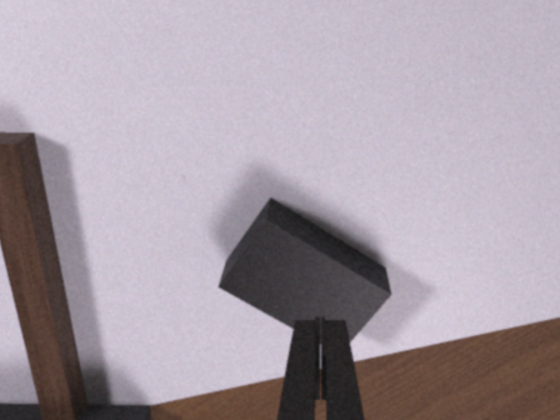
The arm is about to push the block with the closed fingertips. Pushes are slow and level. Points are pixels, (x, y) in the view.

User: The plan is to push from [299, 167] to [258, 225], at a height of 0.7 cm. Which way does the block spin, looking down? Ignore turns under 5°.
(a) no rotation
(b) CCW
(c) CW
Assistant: b
